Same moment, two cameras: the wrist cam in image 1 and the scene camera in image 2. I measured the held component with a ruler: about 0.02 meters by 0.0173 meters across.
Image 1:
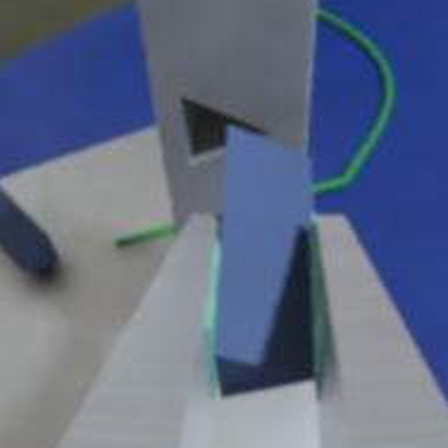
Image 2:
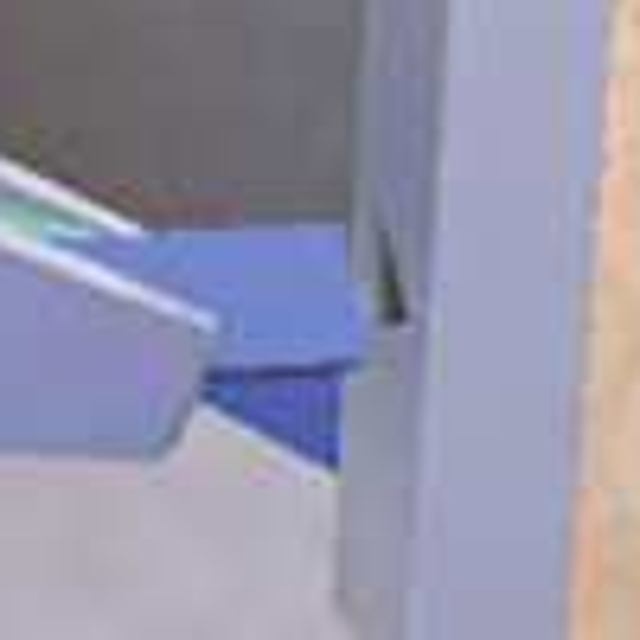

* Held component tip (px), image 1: [257, 157]
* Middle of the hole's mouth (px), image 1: [214, 132]
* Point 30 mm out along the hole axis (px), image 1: [203, 244]
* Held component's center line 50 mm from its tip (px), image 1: [251, 378]
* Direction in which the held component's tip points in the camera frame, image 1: [0.01, -0.75, 0.66]
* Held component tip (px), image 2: [348, 319]
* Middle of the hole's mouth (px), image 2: [379, 277]
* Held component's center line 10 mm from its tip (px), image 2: [267, 324]
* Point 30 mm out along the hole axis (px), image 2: [138, 290]
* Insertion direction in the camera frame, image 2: [0.98, -0.04, 0.19]
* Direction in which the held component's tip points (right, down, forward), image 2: [0.98, -0.04, 0.19]
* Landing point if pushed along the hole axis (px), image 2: [401, 316]
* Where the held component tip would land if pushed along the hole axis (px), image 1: [257, 136]
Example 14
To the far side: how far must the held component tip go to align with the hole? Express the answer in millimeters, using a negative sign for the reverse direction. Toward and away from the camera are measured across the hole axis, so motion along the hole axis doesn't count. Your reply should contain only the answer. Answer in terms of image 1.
-0.2
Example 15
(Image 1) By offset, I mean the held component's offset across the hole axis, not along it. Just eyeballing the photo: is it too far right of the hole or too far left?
It's too far right.
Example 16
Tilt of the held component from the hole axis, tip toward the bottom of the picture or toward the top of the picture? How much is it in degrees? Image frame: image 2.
0.0°
